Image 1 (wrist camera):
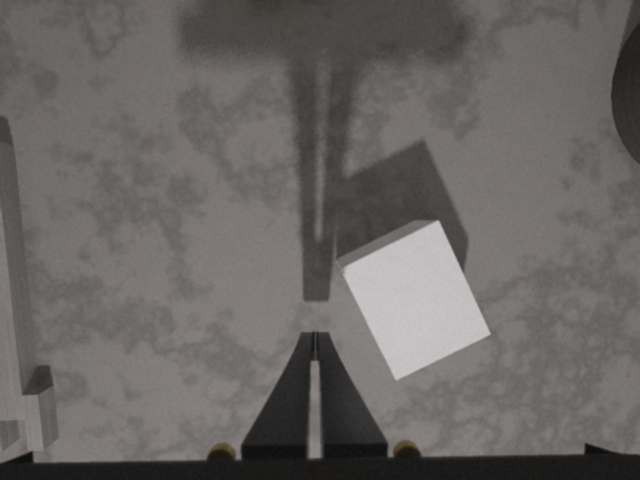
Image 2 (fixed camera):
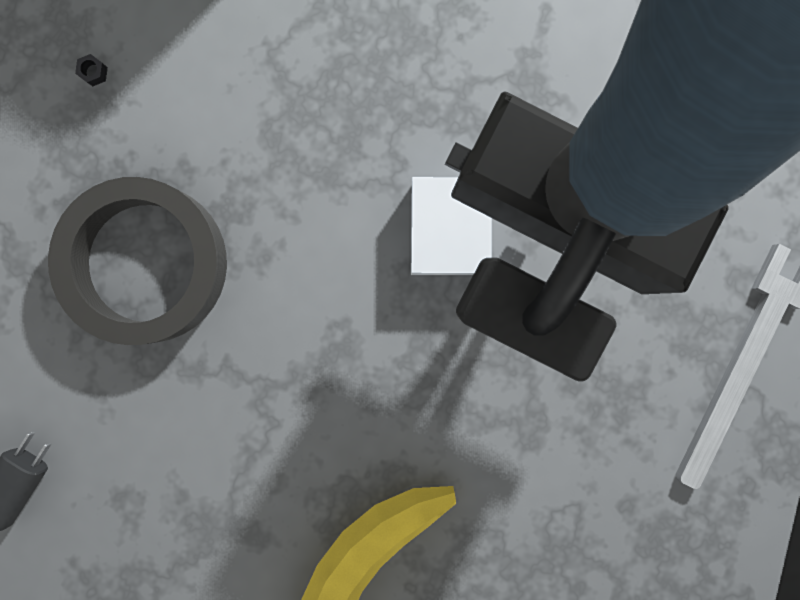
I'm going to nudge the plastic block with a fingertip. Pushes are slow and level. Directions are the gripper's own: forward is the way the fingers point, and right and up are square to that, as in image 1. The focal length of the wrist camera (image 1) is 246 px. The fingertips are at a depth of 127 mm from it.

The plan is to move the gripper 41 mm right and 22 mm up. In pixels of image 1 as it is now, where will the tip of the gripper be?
(395, 294)

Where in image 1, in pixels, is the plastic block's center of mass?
(405, 293)

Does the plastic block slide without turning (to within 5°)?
Yes.
